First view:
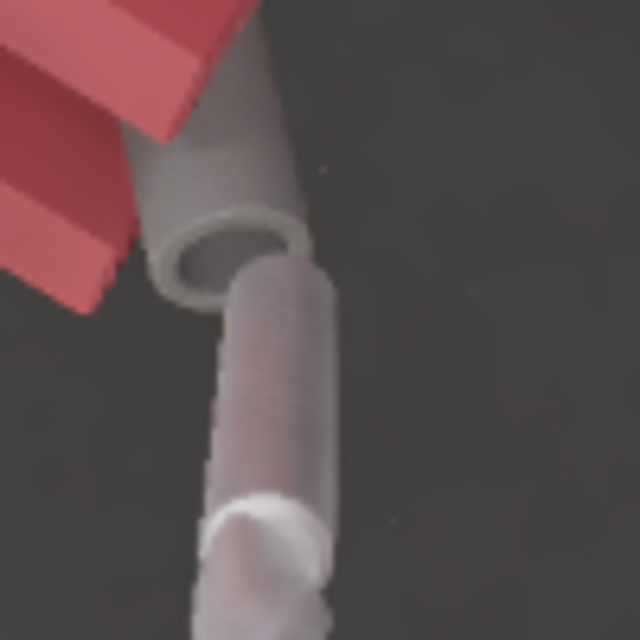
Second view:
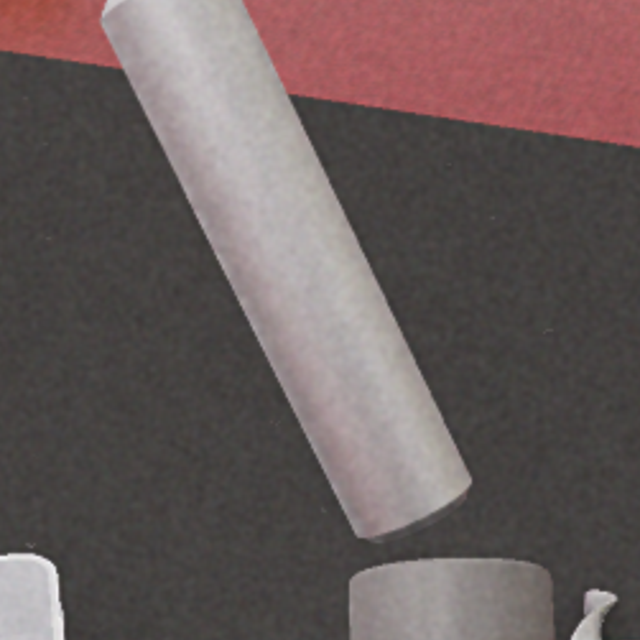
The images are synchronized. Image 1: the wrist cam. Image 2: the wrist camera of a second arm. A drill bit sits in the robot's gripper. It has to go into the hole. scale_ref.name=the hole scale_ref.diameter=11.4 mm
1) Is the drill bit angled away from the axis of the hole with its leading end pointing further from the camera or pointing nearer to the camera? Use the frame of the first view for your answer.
further
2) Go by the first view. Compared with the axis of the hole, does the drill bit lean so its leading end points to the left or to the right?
right
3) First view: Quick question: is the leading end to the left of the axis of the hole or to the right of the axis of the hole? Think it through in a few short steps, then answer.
Leading end at [282, 302], hole at [233, 263]
Gap along the axis ≈ 5.8 mm
Pushed straight in, it lands at [271, 253]
Its miss has a component of 39.1 px to the right
Scale that way ≈ 9.87 px/mm
Offset = 39.1 / 9.87 = 4.0 mm
Answer: right
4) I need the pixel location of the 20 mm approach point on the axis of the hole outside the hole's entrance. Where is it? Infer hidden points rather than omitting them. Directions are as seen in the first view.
[271, 435]
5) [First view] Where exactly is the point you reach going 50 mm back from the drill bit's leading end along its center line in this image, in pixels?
[266, 563]
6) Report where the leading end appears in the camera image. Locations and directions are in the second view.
[418, 518]
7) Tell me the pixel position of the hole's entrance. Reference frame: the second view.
[449, 576]
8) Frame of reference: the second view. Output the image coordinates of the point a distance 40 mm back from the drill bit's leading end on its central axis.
[210, 91]
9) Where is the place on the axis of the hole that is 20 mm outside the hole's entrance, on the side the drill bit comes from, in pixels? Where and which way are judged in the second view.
[439, 349]
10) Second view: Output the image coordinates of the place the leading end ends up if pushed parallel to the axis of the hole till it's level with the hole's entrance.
[421, 583]
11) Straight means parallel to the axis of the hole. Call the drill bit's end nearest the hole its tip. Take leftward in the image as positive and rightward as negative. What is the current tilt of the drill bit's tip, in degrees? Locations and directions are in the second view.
-23°
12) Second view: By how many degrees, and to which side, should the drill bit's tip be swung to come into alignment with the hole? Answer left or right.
23 degrees, left
